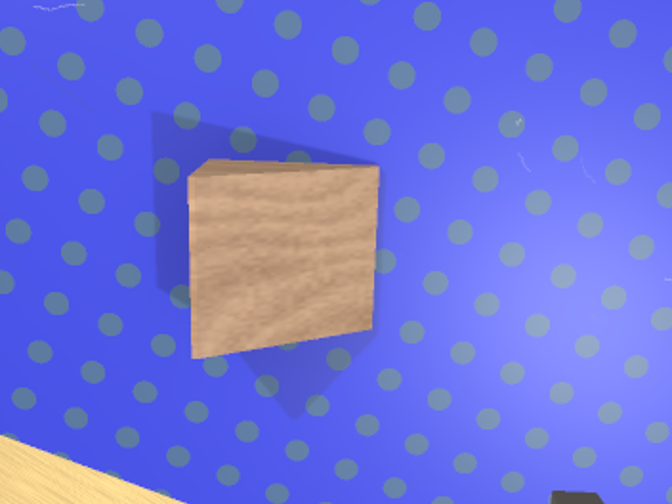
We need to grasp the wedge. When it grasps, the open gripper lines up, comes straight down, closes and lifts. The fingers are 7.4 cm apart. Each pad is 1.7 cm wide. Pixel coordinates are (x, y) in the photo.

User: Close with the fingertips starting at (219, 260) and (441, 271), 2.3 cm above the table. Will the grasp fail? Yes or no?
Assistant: Yes
